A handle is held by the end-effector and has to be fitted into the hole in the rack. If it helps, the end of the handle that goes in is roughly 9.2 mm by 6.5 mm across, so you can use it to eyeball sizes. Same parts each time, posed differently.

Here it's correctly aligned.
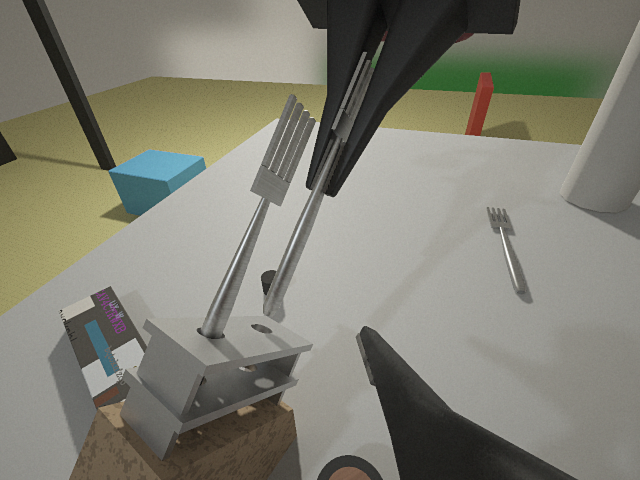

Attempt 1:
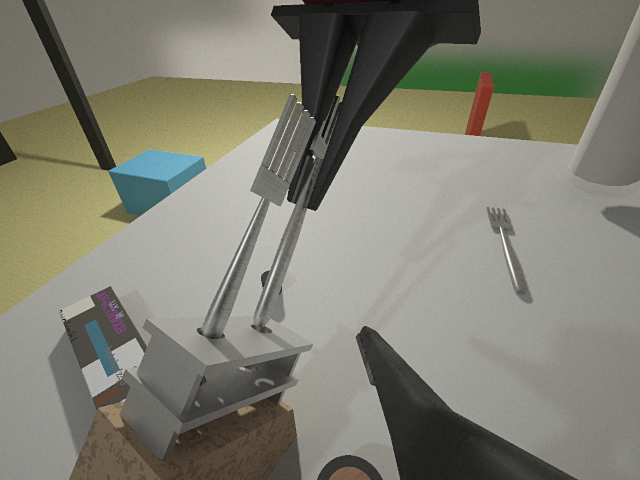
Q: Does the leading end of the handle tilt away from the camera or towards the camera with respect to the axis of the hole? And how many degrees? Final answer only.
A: Towards, 12.0°
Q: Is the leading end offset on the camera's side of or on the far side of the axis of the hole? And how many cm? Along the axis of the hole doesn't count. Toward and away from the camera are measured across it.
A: Camera's side, 0.02 cm
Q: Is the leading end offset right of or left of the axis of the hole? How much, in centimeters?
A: Left, 0.19 cm
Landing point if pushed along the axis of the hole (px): (258, 327)

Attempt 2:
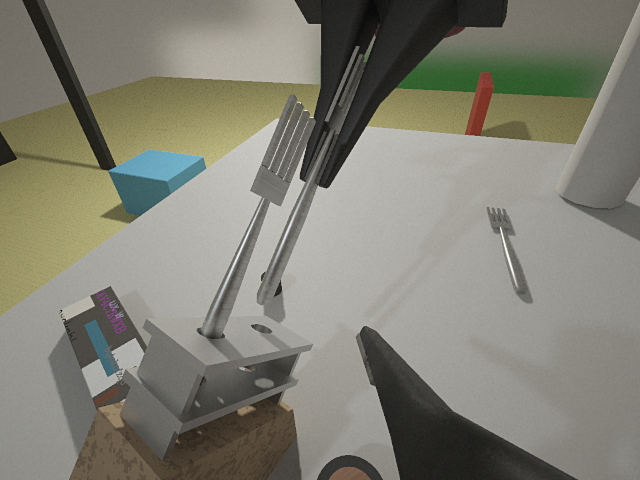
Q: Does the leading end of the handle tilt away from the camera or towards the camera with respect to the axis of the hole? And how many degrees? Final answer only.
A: Towards, 0.7°
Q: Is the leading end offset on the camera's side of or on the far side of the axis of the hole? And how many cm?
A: Far side, 0.22 cm
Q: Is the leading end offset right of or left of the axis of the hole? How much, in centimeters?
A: Left, 0.47 cm
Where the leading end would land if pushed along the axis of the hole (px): (253, 323)

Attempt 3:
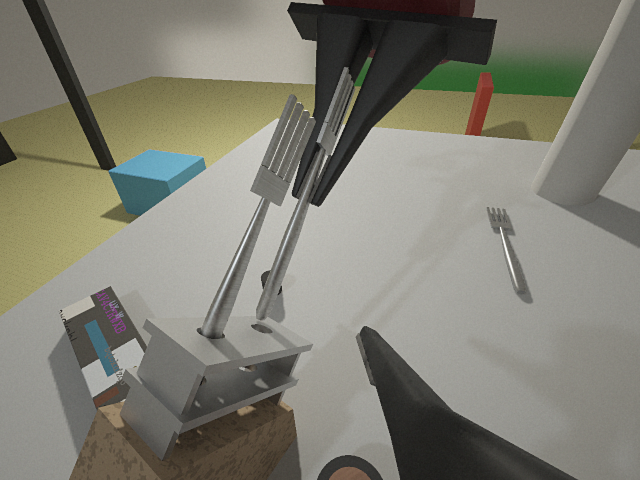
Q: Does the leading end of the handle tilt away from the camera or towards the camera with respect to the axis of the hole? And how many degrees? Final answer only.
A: Away, 0.6°
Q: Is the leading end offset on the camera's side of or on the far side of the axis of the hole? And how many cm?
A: Far side, 0.91 cm
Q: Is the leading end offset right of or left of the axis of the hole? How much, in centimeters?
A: Left, 0.25 cm
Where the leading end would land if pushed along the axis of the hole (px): (259, 321)

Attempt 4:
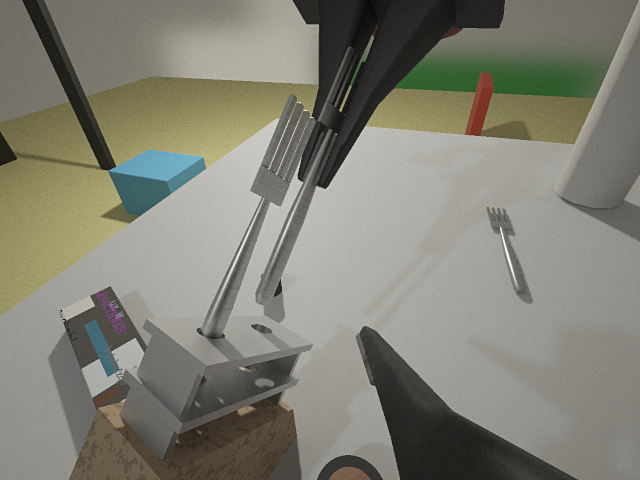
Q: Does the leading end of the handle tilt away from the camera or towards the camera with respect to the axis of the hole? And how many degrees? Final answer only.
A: 0.0°
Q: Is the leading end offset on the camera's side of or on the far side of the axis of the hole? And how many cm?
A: Far side, 0.37 cm
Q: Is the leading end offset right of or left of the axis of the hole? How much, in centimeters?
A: Left, 0.52 cm
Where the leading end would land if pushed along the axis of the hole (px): (252, 322)

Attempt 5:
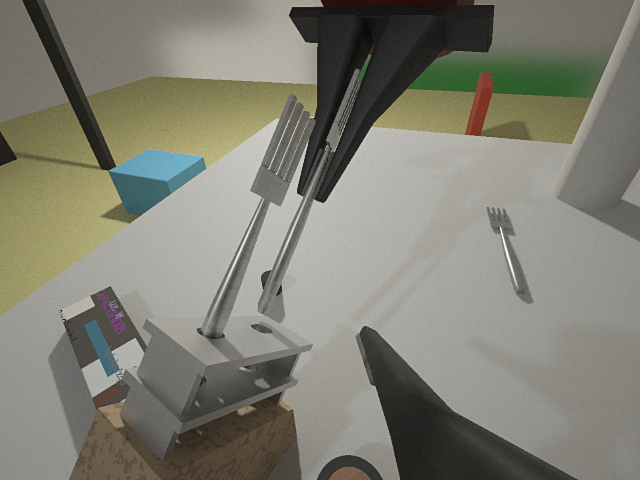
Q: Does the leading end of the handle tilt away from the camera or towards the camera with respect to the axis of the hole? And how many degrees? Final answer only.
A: 0.0°
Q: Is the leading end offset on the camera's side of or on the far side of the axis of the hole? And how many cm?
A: Far side, 1.13 cm
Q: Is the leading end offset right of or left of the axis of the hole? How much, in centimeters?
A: Left, 0.32 cm
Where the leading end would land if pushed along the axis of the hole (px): (258, 320)

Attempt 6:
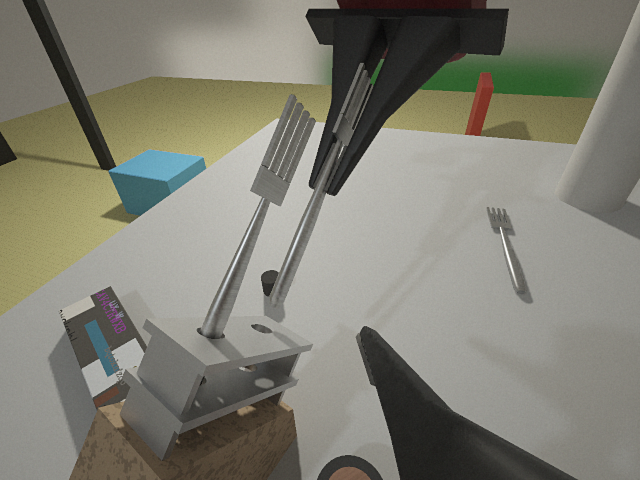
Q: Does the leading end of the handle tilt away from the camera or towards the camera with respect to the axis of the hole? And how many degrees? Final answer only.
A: Towards, 2.8°
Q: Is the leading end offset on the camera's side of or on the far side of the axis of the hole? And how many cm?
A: Far side, 0.79 cm
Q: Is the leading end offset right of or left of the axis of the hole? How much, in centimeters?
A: Right, 0.13 cm
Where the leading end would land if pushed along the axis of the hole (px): (266, 325)

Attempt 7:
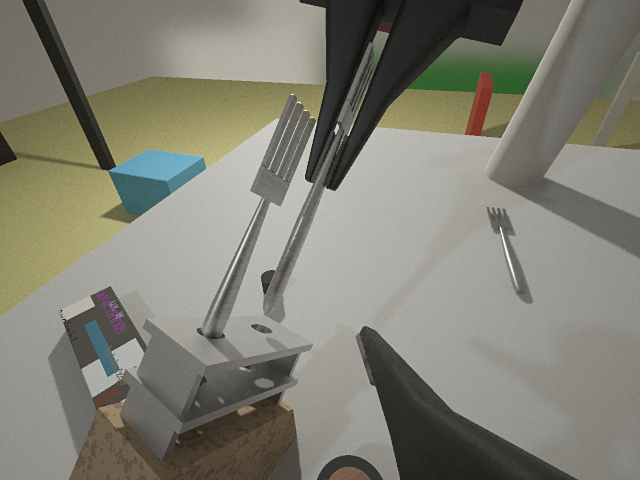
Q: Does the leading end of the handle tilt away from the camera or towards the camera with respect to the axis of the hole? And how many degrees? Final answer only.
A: Towards, 1.1°
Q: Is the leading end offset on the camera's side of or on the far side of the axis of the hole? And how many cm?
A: Camera's side, 0.46 cm
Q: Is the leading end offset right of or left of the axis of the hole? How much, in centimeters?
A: Left, 0.07 cm
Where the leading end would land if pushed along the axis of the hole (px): (259, 330)
